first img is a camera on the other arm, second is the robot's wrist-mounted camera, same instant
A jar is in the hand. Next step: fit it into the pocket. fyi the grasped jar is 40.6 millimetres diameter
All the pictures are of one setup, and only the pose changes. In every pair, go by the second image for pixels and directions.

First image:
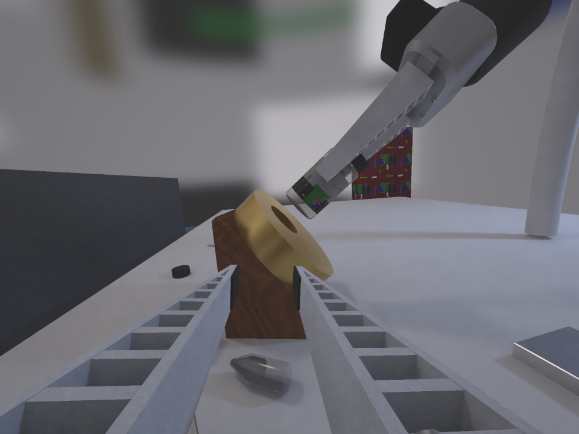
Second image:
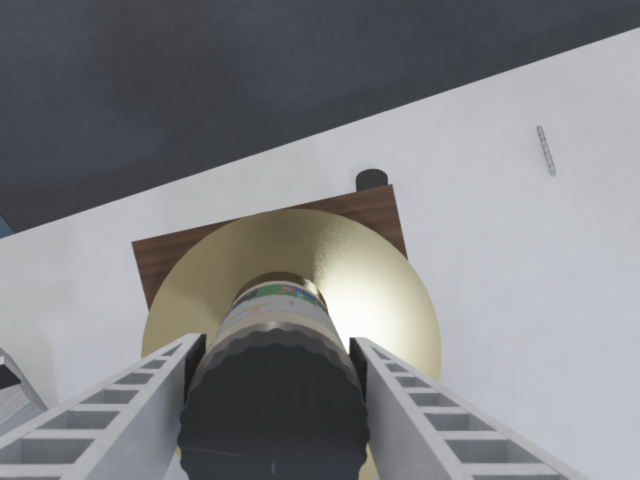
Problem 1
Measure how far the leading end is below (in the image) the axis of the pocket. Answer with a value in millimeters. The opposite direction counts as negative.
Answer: 0.1

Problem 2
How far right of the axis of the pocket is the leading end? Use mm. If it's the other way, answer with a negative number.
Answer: -0.2

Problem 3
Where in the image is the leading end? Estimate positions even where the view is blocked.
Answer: [278, 334]

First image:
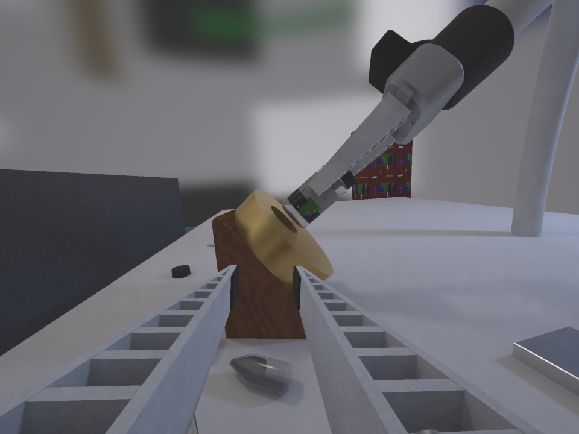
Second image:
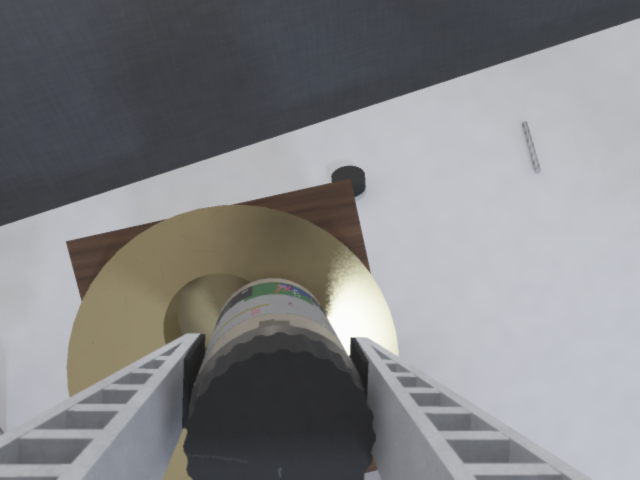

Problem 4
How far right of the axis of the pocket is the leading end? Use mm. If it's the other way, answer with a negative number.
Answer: 19.9

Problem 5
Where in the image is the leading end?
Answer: [272, 331]
